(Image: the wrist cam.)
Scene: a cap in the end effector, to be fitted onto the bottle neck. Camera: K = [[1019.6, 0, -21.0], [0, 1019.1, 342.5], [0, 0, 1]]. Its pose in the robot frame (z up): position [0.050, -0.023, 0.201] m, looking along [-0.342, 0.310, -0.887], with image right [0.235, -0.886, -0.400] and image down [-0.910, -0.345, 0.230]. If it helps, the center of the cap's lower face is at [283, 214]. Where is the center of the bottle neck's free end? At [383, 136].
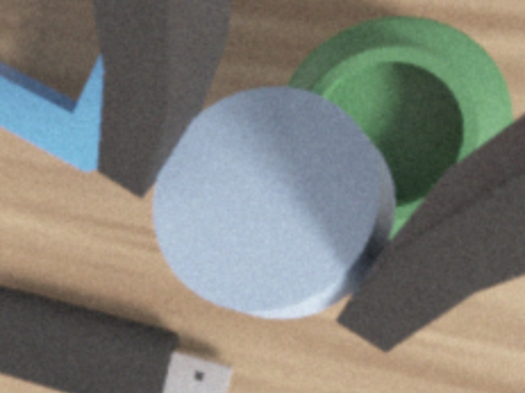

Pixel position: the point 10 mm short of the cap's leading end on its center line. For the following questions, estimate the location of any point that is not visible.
[263, 201]

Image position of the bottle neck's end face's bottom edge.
[375, 221]

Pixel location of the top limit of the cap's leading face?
[299, 110]

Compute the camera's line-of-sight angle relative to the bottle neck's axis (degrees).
4°

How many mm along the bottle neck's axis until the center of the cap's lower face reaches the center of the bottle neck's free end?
Can't tell exactly when looking along the axis: roughly 1 to 17 mm. A side view would settle it.

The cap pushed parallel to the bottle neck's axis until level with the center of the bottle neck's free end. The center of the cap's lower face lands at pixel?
[289, 209]

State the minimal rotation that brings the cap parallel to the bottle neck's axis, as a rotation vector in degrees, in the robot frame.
[12, -13, 0]

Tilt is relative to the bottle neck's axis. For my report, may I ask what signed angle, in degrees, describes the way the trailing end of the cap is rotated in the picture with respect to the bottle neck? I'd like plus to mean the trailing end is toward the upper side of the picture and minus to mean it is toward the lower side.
+16°

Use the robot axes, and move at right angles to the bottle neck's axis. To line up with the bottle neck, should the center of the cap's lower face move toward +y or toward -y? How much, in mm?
-y, 8.4 mm

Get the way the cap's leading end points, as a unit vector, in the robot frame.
[-0.22, -0.21, -0.95]

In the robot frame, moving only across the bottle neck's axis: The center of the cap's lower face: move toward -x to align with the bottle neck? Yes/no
no

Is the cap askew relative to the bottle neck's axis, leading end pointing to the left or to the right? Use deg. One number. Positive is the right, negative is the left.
8

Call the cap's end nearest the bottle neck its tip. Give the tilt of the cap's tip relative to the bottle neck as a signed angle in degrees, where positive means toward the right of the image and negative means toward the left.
+8°

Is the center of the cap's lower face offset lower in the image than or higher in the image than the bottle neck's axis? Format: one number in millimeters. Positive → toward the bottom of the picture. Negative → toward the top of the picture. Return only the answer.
10.3

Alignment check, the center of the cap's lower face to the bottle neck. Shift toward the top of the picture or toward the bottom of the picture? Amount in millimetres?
up, 10.3 mm
